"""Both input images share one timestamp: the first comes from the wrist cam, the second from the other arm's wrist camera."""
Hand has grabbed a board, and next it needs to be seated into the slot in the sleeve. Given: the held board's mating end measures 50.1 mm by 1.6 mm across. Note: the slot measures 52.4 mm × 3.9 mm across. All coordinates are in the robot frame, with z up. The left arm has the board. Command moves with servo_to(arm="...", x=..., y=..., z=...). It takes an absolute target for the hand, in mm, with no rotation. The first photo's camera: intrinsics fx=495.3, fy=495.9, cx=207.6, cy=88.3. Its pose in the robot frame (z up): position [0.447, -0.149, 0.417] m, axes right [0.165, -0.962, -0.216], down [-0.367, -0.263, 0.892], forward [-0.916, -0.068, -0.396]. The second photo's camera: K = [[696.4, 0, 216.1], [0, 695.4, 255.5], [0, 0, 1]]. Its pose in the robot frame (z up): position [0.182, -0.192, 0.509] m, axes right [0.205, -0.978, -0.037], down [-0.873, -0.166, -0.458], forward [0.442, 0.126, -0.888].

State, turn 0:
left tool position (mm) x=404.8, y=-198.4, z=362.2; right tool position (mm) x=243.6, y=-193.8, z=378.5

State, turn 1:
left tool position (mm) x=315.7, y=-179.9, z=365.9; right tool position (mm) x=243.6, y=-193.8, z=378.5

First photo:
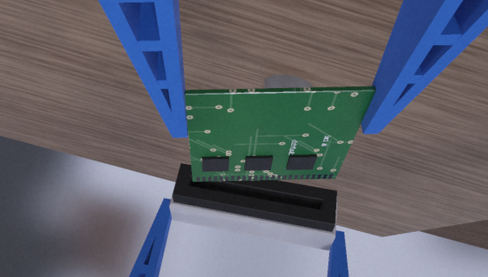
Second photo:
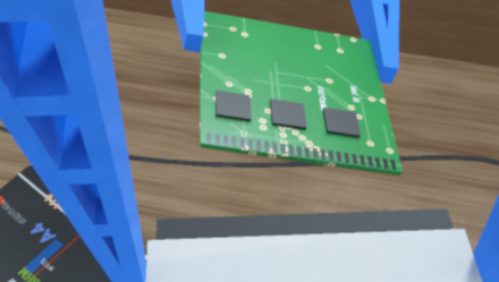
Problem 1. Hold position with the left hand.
servo_to(arm="left", x=315.7, y=-179.9, z=365.9)
